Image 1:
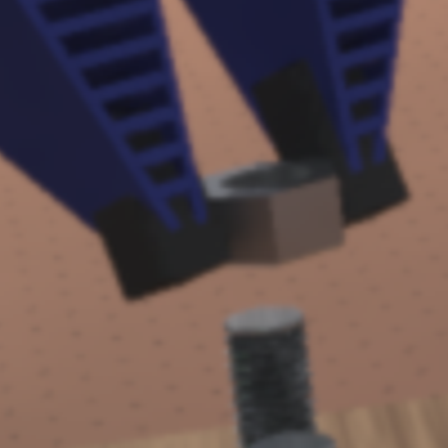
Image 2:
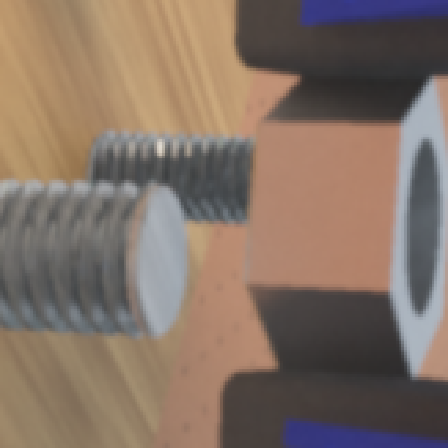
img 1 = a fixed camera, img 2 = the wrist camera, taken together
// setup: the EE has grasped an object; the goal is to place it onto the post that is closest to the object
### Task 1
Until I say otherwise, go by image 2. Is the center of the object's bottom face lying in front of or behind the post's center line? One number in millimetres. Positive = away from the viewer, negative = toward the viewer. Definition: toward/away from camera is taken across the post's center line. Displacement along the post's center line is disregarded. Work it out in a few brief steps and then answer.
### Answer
Image 2: leading end at (286, 221), post at (164, 262)
Image 1: leading end at (274, 247), post at (263, 317)
Let g be the gap along the axis, d the offset away from image 2's camera, and s the offset downward in image 2
s ≈ -2.8 mm
In image 2 it looks 7.4 mm out along the axis: 0.94 g + 0.33 d + 0.01 s = 7.4
In image 1 it looks 2.2 mm across the axis (right is positive): 0.61 d - 0.79 s = 2.2
Solving: g = 7.9 mm, d = 0.0 mm
Answer: 0.0

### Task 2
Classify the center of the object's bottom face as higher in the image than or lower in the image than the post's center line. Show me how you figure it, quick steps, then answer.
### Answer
Leading end at (286, 221), post at (164, 262)
Gap along the axis ≈ 7.8 mm
Pushed straight on, it lands at (165, 217)
Its miss has a component of 44.9 px toward the top of the picture
Scale that way ≈ 15.91 px/mm
Offset = 44.9 / 15.91 = 2.8 mm
Answer: Higher
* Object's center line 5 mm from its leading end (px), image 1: (269, 206)
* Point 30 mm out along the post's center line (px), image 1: (235, 70)
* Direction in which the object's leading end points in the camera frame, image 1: [0.10, 0.98, 0.17]
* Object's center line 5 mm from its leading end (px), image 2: (366, 224)
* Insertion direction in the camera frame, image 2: [-0.97, -0.04, 0.26]
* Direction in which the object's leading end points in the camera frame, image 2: [-0.96, -0.04, 0.28]
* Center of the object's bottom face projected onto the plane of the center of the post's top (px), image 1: (281, 311)

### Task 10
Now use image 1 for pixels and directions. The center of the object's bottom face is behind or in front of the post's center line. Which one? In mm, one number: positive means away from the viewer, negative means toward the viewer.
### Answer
1.8

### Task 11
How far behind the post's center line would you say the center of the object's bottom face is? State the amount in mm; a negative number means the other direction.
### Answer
1.8
